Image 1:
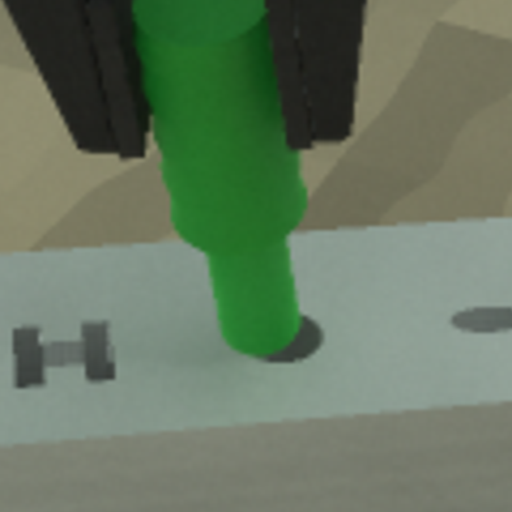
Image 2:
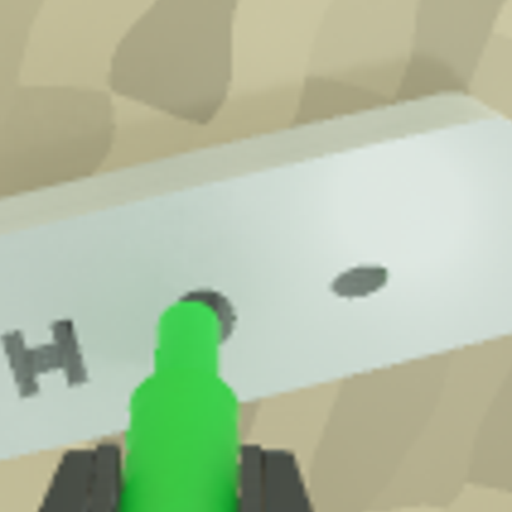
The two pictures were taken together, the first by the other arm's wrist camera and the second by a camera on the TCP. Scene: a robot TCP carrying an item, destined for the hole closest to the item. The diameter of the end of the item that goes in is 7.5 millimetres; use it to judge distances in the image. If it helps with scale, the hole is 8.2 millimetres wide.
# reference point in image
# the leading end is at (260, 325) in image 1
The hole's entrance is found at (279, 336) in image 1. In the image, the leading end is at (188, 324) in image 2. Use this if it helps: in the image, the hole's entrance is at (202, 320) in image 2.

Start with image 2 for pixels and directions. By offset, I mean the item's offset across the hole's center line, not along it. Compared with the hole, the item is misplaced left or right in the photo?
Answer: Left

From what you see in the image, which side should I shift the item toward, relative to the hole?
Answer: The right

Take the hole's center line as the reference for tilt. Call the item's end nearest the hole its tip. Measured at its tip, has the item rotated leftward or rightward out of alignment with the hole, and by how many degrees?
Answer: Rightward, 9°

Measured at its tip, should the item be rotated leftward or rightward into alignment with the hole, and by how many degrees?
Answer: Leftward, 9°

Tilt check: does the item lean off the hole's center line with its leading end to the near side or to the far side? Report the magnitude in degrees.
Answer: Near side, 12°

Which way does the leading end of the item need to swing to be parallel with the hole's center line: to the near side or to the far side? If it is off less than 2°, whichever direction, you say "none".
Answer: Far side
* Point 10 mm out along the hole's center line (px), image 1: (281, 247)
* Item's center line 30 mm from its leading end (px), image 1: (219, 95)
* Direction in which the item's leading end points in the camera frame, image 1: [0.09, 0.76, 0.64]
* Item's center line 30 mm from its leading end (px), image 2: (180, 493)
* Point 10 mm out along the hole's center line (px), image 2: (210, 351)
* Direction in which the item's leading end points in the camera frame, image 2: [0.00, -0.54, 0.84]
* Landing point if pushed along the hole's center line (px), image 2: (188, 321)
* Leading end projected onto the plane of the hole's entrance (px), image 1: (260, 335)

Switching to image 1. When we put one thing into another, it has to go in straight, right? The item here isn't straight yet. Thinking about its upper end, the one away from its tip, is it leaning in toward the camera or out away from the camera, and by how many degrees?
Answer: In toward the camera, 13 degrees.

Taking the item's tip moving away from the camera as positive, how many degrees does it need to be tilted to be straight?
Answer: -13°
